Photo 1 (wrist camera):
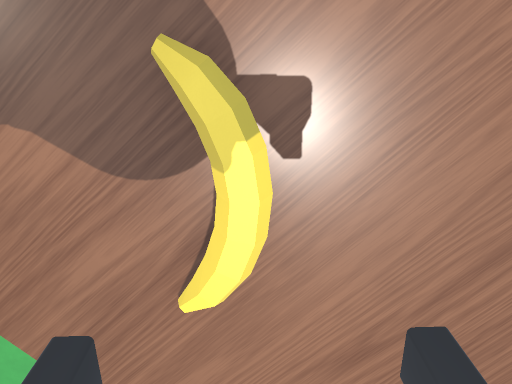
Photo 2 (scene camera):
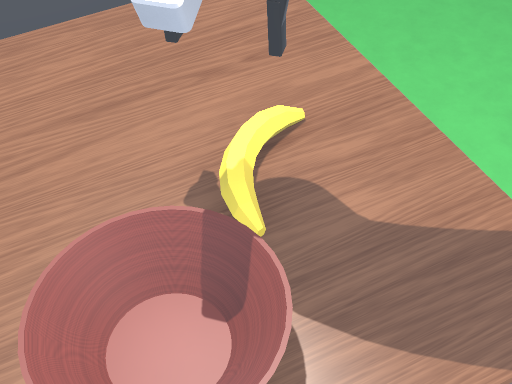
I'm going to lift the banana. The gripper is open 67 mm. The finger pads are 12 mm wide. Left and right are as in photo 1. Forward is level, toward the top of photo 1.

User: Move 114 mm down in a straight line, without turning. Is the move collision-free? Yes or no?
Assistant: Yes
